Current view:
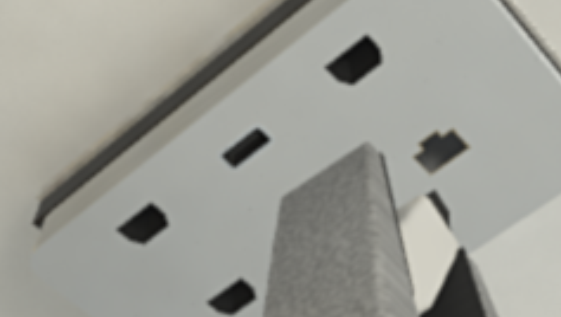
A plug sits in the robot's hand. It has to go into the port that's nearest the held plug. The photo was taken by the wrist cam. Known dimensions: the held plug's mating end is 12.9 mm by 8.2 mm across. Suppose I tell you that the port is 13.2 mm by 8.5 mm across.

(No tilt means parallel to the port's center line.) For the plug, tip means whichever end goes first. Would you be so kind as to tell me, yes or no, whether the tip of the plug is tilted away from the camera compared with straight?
Yes

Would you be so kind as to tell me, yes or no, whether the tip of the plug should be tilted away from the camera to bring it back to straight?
No

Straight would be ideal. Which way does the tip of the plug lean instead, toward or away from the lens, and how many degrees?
Away from the lens, 27°

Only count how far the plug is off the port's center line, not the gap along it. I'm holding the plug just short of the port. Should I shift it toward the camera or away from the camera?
I should shift it toward the camera.

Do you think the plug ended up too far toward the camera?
No

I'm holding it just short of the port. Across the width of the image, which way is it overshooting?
To the right.

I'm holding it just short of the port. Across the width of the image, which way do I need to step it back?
To the left.

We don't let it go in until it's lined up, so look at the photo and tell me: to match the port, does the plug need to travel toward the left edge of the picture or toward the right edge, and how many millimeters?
Toward the left edge, 5.4 mm

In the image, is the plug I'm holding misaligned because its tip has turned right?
Yes

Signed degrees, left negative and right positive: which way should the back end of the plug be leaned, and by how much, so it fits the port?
+14°
